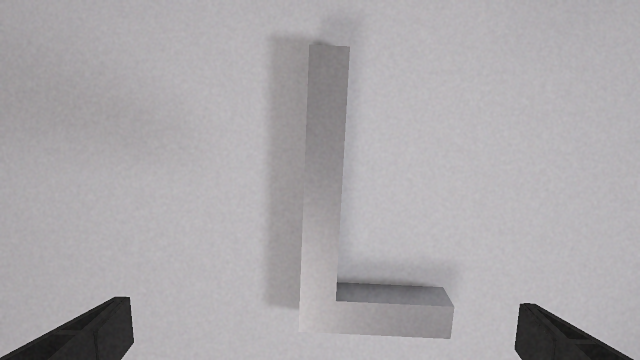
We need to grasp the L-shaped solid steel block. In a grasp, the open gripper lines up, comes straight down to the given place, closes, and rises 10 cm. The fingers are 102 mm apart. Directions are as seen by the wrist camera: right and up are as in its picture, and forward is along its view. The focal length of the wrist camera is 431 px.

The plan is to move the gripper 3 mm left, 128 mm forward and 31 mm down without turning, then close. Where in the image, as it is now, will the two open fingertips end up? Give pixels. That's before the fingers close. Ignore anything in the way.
(226, 300) and (407, 303)

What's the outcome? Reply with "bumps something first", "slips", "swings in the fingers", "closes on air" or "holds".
bumps something first

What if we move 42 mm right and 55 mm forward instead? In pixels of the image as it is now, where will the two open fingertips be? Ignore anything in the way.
(299, 274) and (558, 278)

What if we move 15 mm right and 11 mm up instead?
(188, 279) and (573, 286)
